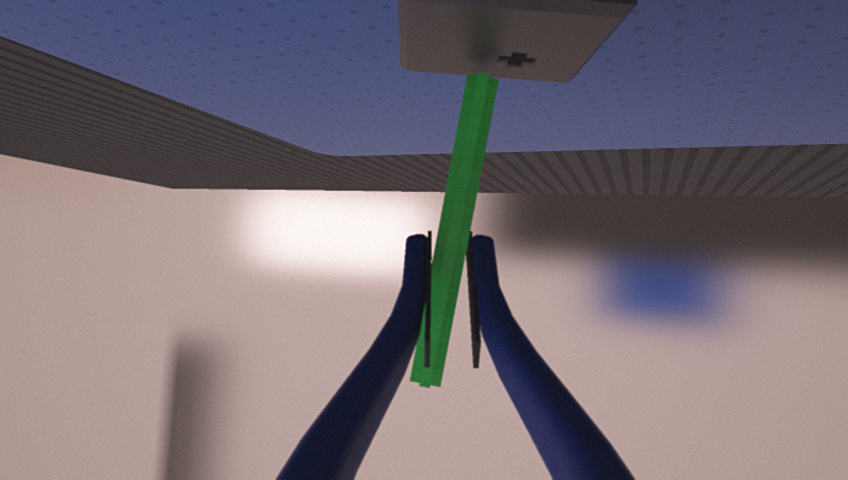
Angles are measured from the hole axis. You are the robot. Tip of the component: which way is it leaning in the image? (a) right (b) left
a
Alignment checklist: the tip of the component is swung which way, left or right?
right
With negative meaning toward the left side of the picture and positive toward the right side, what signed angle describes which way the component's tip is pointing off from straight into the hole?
+7°
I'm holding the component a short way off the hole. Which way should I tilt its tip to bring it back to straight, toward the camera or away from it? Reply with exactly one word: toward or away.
away
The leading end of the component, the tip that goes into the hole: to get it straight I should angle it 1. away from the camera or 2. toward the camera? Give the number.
1
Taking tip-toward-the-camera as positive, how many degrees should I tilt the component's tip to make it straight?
-4 degrees
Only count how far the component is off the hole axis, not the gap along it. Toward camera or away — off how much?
4.7 mm away from the camera.
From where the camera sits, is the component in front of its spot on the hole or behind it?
behind
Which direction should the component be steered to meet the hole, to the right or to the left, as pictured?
It should be steered to the right.
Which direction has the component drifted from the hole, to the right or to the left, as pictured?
It has drifted to the left.
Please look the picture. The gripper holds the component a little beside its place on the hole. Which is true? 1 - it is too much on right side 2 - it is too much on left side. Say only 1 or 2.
2
